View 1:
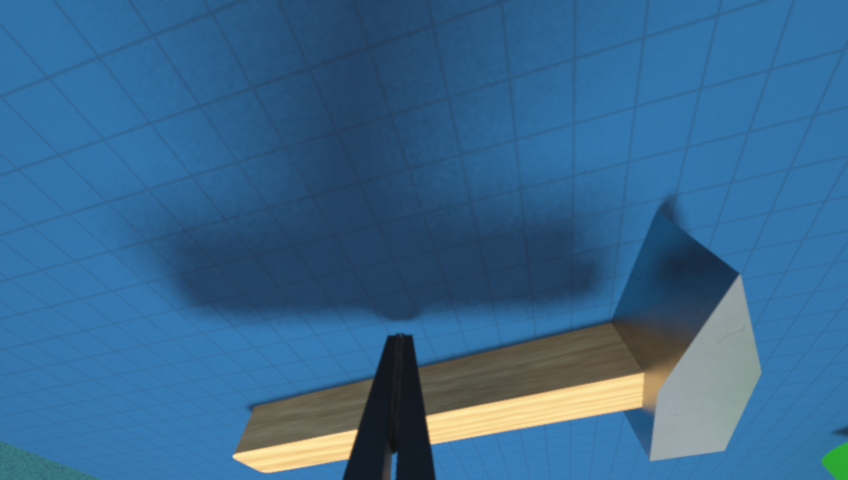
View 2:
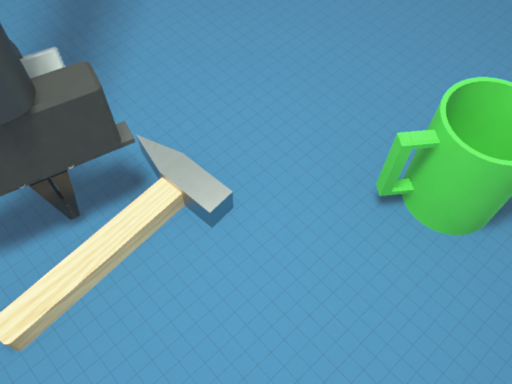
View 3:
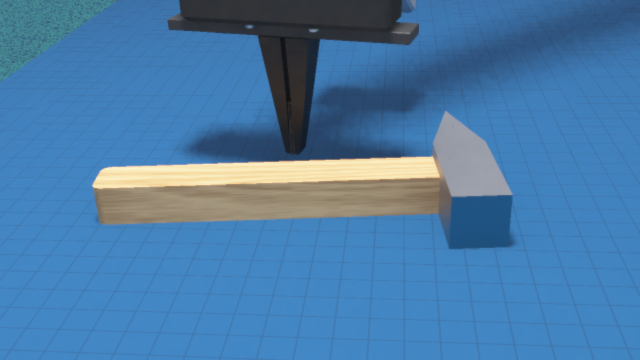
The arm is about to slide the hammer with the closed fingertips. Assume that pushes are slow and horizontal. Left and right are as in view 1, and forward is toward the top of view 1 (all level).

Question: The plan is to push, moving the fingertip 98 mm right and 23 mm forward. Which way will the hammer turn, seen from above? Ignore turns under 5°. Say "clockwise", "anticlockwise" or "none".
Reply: clockwise

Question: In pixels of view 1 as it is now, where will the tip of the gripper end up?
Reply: [736, 290]

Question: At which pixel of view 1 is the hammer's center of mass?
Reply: [642, 374]

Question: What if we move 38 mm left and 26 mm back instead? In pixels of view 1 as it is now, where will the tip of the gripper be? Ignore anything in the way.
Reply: [303, 385]

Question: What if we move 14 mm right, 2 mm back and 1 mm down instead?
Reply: [444, 344]

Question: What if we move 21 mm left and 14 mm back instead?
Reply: [343, 367]
